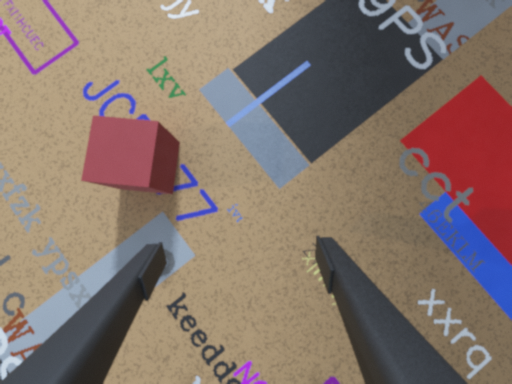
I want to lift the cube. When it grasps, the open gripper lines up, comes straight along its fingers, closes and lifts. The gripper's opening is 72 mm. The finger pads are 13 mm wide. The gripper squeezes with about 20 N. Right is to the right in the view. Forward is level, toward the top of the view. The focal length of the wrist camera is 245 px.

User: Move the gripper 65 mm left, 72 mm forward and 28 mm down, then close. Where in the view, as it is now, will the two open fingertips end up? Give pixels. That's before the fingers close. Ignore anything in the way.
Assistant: [83, 130] and [197, 125]

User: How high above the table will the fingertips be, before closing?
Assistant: 30 mm

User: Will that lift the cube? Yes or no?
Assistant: Yes

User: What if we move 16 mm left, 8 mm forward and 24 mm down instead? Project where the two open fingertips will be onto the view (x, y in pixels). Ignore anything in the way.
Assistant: [154, 233] and [278, 228]

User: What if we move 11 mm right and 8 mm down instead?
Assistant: [191, 250] and [332, 244]

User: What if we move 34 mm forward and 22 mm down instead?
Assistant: [181, 187] and [305, 182]

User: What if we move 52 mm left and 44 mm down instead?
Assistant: [112, 243] and [220, 239]

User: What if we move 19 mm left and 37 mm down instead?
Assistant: [158, 244] and [272, 240]

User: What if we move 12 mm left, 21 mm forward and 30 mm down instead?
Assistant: [166, 211] and [283, 206]
